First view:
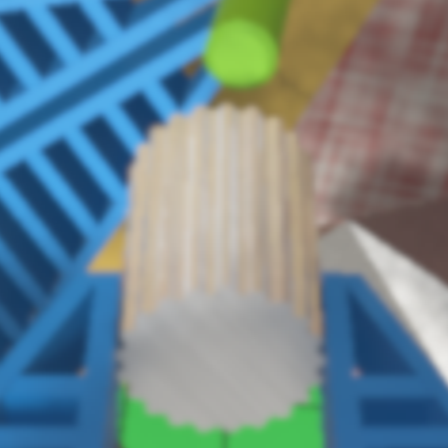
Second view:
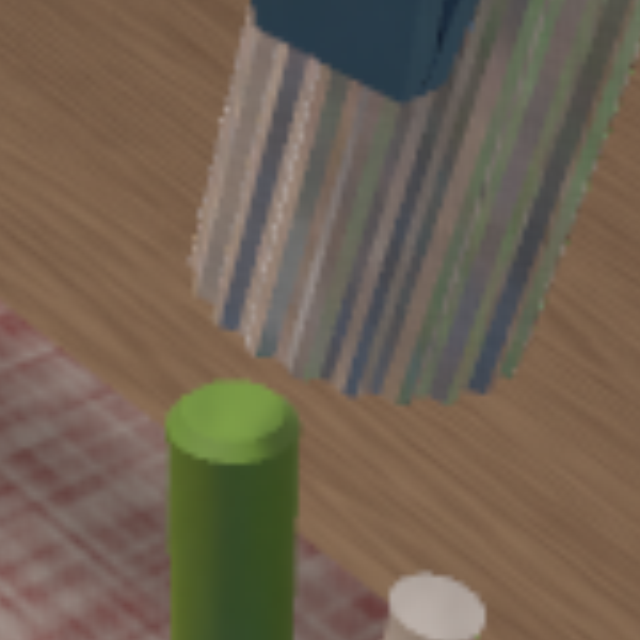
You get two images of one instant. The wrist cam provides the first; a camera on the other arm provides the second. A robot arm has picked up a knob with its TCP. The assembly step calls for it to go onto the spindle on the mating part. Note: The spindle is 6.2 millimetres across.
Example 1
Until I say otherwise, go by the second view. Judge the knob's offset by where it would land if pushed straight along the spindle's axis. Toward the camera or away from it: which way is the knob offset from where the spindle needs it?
Toward
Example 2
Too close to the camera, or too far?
Too close.
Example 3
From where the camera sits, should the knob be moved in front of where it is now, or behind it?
behind
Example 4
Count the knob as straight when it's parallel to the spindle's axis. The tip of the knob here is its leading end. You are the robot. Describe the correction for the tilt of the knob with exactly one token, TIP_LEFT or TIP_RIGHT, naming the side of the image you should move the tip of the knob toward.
TIP_RIGHT
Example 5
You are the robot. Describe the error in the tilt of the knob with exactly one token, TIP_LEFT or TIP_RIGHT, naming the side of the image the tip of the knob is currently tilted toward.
TIP_LEFT
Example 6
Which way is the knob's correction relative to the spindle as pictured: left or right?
Left
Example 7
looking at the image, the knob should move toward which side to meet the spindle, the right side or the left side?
the left side
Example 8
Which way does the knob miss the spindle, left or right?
right
